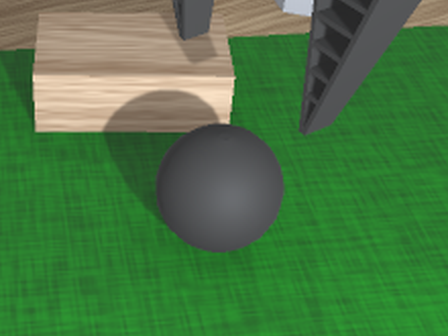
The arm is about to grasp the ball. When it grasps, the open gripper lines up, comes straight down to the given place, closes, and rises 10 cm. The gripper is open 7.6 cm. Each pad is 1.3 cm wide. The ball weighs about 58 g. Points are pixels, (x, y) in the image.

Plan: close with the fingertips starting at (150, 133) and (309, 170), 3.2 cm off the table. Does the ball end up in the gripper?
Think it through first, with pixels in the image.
Way in: clear.
The fingers overlap it by 2.0 cm from their tips.
They meet a corner or a slope.
That's too steep for friction to hold.
Answer: No
